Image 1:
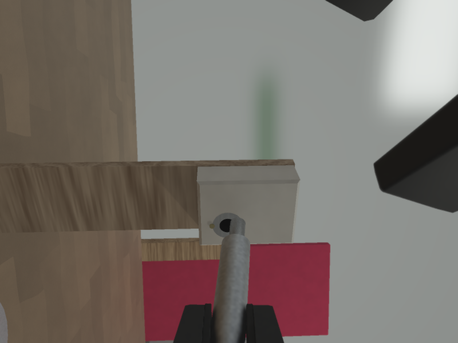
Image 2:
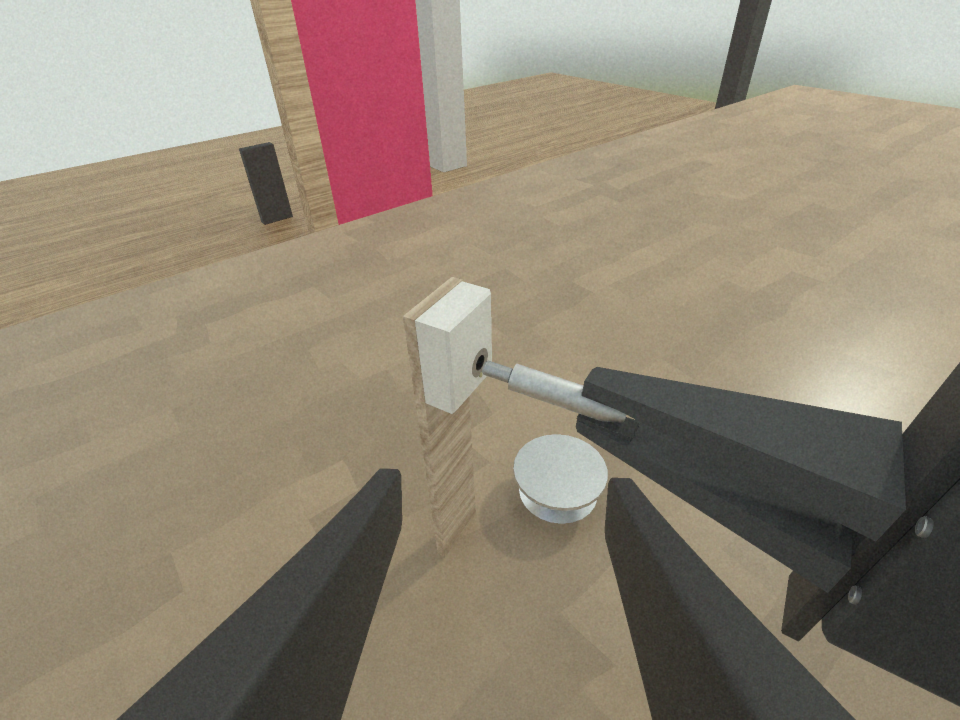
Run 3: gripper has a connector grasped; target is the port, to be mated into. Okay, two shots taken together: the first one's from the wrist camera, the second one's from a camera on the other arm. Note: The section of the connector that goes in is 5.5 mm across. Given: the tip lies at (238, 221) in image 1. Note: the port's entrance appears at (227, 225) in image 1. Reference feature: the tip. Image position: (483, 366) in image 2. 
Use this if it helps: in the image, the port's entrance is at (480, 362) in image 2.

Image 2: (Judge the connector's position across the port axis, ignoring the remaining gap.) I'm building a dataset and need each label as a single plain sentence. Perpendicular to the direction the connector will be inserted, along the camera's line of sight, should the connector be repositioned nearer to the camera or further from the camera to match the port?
It should be repositioned further from the camera.
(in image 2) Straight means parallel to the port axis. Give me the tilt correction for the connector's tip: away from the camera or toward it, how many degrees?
Away from the camera, 11°
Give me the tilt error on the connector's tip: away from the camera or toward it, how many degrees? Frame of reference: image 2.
Toward the camera, 11°
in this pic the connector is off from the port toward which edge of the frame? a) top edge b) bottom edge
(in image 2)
b
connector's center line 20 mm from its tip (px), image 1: (234, 264)
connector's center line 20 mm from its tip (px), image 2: (536, 384)
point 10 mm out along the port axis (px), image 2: (503, 371)
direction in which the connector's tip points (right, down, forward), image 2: [-0.92, -0.31, 0.23]
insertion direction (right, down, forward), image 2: [-0.86, -0.30, 0.42]
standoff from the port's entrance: 4.8 mm
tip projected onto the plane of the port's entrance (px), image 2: (472, 362)
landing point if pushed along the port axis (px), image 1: (237, 214)
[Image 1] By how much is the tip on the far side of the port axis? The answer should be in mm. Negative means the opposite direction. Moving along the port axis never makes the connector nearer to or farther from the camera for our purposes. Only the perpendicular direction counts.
-4.8
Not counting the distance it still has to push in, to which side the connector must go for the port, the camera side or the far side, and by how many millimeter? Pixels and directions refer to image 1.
To the far side, 4.8 mm.
